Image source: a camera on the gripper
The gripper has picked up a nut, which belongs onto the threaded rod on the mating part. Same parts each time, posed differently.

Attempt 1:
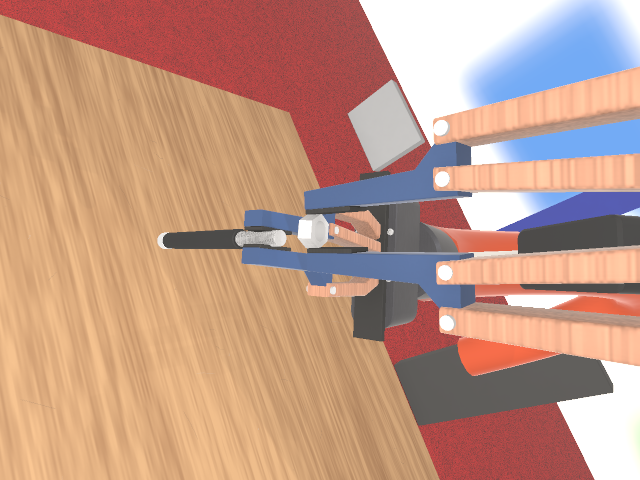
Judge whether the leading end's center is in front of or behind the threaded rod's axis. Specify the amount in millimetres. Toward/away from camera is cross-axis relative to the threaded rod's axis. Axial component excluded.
In front, 3.0 mm
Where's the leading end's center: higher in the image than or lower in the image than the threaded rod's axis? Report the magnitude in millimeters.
Higher, 2.9 mm
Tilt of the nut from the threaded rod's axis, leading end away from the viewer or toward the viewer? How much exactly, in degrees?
Toward, 10°
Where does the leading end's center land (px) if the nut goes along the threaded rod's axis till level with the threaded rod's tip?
(275, 232)

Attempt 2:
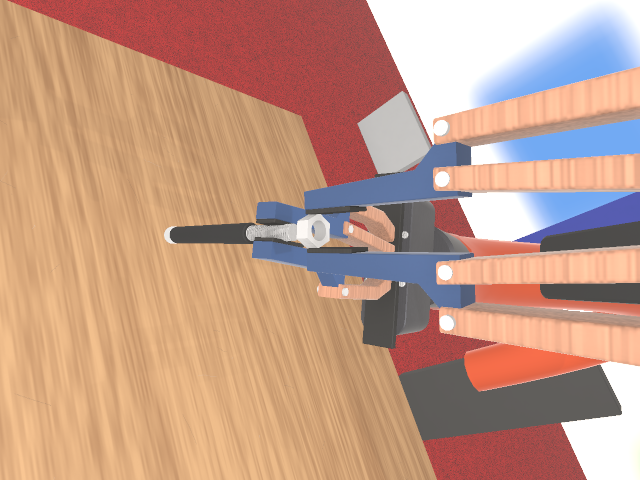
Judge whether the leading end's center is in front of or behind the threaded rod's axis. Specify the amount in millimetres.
0.0 mm
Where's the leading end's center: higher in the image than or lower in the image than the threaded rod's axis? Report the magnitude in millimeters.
Higher, 0.2 mm
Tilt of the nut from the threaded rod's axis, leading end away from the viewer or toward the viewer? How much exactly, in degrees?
Away, 1°
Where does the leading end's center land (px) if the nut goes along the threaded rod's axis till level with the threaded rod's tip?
(294, 231)

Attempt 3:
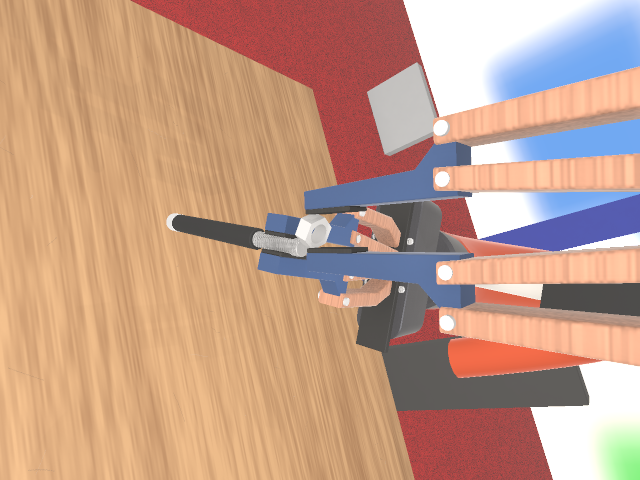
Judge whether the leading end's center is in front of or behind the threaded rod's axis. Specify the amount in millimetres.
In front, 1.2 mm
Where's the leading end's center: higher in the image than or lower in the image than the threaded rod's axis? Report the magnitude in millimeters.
Higher, 9.0 mm
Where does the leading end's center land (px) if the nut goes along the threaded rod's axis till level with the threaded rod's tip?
(304, 227)

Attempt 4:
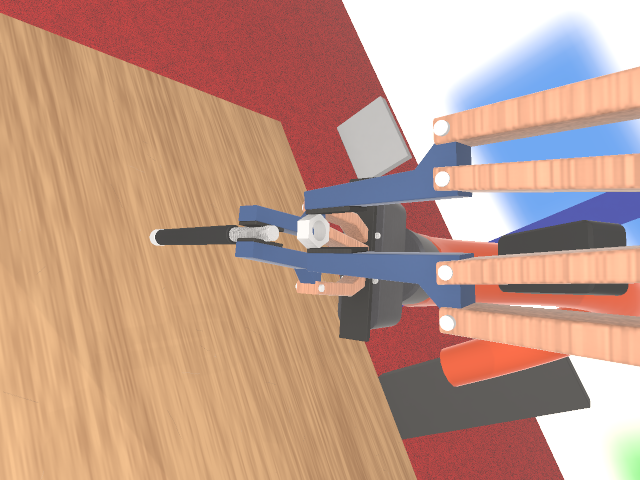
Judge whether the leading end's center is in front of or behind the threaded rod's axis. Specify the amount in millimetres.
In front, 6.3 mm
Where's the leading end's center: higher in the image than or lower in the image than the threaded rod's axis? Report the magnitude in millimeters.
Higher, 0.2 mm
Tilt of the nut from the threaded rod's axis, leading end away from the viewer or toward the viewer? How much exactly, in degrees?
0°
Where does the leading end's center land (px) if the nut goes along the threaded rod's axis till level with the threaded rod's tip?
(263, 233)

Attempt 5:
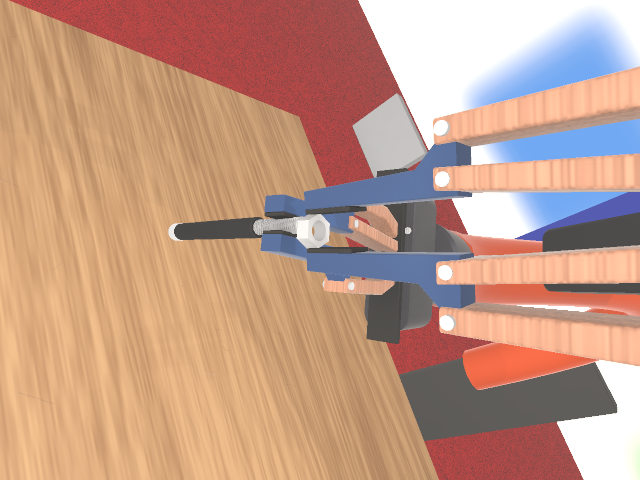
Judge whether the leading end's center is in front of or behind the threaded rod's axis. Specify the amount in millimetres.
In front, 3.7 mm
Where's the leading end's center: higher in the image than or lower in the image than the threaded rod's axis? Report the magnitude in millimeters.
Lower, 2.8 mm
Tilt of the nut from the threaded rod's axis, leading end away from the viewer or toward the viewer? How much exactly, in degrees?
0°
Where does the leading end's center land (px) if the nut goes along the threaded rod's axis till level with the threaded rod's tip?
(296, 231)

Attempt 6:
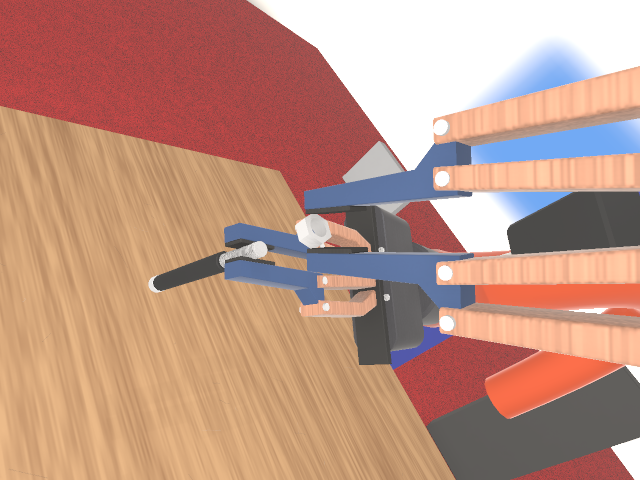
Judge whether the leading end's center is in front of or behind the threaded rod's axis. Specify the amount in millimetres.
Behind, 4.6 mm
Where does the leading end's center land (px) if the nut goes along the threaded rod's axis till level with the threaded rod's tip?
(268, 247)

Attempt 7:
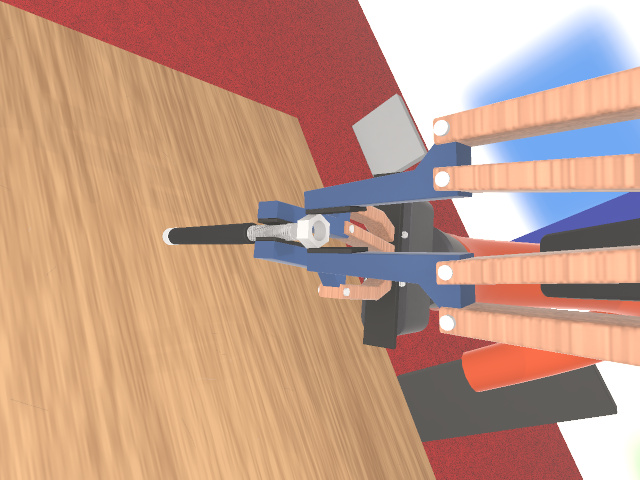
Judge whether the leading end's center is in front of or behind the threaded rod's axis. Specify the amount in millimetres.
0.0 mm
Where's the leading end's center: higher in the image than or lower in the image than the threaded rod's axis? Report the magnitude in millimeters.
0.0 mm
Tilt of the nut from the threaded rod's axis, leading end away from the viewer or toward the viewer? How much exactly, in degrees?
0°
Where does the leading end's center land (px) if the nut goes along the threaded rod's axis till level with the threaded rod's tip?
(296, 231)
